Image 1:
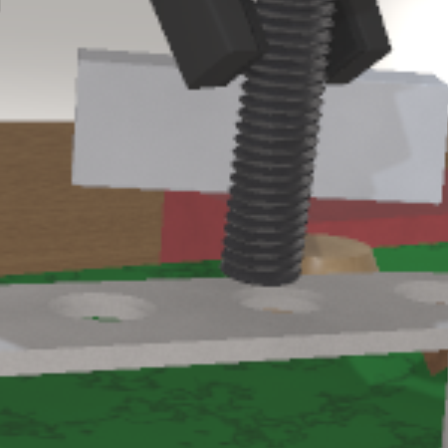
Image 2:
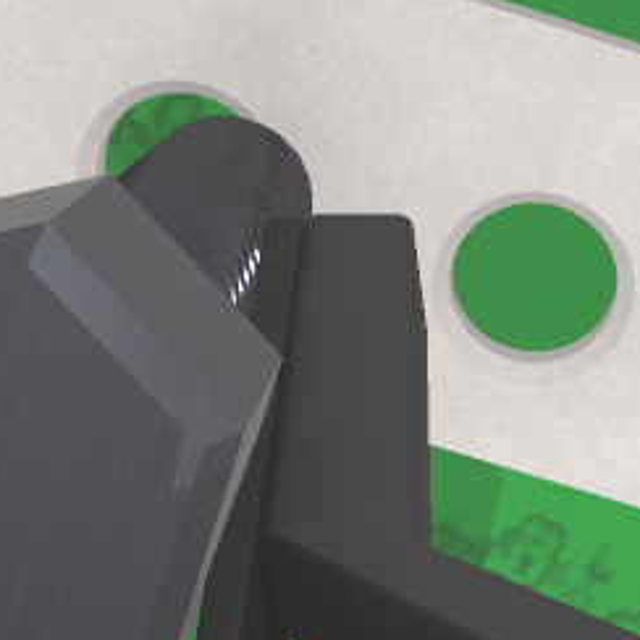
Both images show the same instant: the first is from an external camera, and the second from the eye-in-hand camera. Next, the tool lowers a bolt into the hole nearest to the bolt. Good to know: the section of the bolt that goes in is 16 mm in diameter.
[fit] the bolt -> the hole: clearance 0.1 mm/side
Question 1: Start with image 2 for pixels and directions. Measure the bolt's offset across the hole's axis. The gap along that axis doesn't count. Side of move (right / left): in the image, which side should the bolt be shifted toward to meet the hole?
Left
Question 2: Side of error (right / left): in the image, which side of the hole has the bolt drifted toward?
Right
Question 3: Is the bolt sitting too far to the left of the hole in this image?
No
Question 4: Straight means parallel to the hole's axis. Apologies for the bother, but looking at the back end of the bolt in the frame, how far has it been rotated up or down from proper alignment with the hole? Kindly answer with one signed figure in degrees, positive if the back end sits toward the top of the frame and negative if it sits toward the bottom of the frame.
+6°
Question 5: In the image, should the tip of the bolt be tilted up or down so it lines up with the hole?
up
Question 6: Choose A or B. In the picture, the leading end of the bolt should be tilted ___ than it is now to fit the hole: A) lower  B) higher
B
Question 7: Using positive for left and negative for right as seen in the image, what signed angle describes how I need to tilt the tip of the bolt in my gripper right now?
-2°
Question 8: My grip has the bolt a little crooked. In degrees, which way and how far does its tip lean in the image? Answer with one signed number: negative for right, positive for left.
2°
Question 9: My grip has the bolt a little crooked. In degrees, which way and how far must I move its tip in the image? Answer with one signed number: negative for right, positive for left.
-2°
